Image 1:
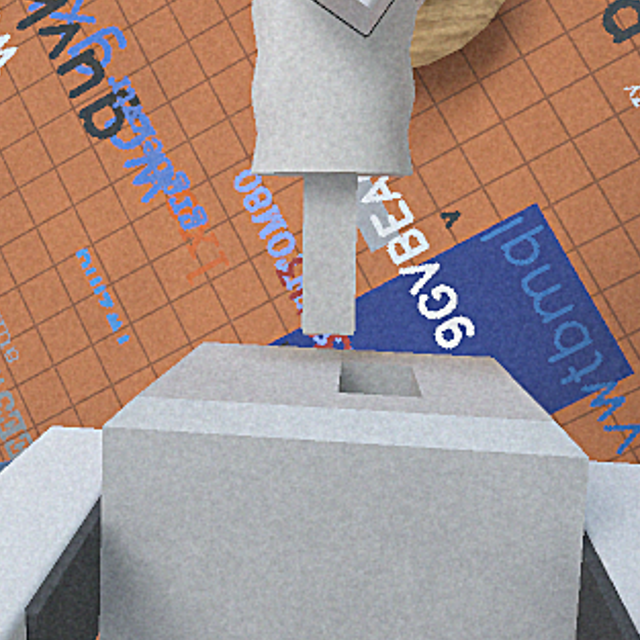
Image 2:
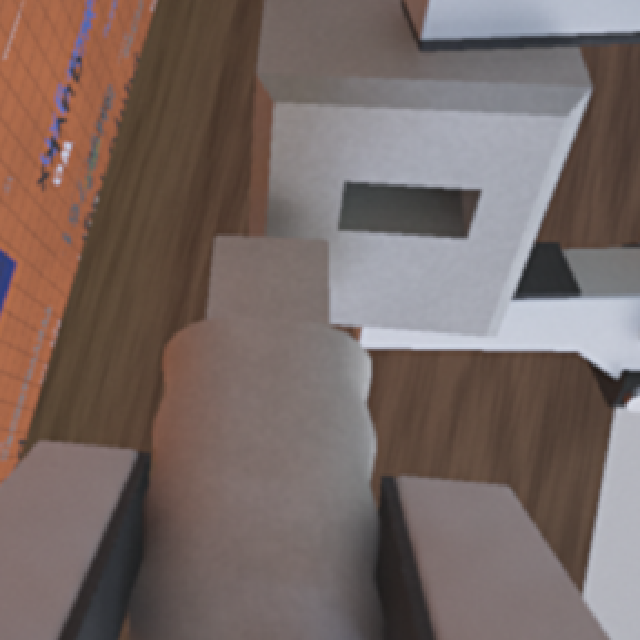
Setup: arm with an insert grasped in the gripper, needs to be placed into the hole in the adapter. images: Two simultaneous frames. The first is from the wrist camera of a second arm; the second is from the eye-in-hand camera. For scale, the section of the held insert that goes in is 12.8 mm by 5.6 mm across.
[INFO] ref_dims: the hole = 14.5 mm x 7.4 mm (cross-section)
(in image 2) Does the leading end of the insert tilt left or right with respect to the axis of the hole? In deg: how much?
Left, 1°

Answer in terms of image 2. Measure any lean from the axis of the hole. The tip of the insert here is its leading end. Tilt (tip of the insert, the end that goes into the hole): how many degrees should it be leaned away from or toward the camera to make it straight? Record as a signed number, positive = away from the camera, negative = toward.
2°

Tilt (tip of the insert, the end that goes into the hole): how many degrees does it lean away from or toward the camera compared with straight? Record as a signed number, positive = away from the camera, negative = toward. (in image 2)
-2°

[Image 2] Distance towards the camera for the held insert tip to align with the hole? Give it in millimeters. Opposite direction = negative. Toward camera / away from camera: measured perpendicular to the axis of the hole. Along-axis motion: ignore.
3.8

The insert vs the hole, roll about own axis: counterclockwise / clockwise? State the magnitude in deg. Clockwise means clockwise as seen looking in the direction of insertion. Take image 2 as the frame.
Counterclockwise, 1°

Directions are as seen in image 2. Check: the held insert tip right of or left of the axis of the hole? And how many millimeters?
Left, 15.1 mm

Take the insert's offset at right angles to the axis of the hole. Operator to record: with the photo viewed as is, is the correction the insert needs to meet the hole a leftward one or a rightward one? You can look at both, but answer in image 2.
Rightward
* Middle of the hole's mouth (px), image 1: [378, 378]
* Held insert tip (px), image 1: [329, 325]
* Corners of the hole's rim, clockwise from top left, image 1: [341, 362], [411, 366], [423, 397], [337, 392]
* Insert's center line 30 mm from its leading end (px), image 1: [333, 57]
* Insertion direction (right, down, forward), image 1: [-0.04, 0.99, 0.10]
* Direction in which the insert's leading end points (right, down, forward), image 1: [-0.01, 0.99, 0.12]
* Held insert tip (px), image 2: [270, 253]
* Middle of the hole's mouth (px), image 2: [407, 210]
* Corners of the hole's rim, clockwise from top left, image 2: [344, 181], [482, 189], [467, 239], [337, 230]
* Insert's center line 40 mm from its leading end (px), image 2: [255, 590]
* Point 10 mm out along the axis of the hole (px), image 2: [411, 275]
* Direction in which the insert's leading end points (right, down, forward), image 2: [0.12, -0.74, 0.66]
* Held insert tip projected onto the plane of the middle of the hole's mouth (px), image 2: [271, 236]
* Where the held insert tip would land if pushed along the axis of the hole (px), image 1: [328, 349]
